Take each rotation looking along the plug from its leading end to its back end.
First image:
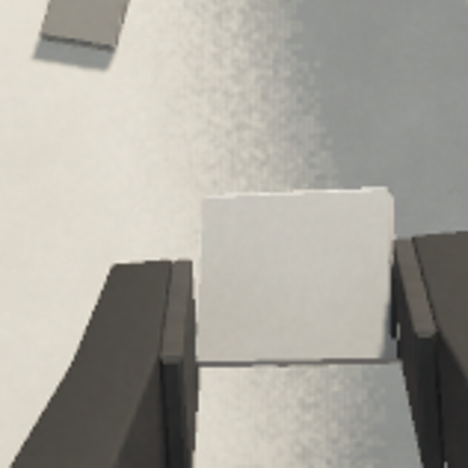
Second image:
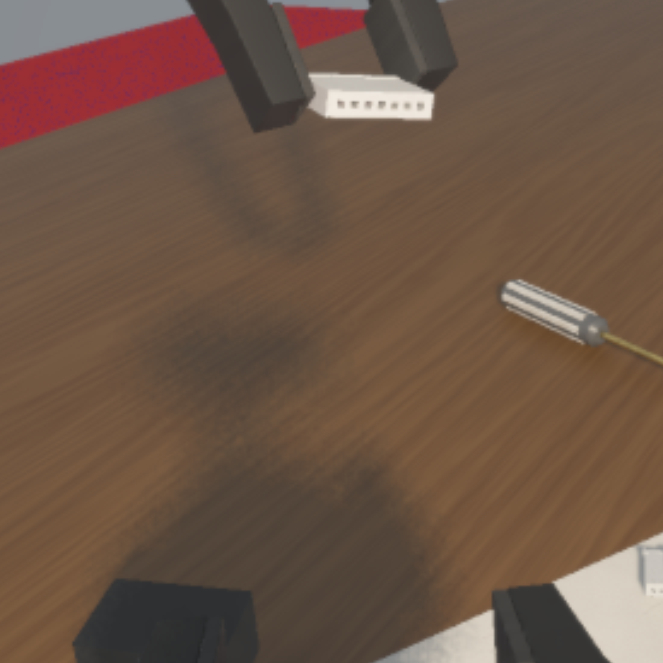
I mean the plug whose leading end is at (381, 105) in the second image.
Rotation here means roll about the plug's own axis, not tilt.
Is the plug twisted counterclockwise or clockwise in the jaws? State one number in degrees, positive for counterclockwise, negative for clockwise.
-12
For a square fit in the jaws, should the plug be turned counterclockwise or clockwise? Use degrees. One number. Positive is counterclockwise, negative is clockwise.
12
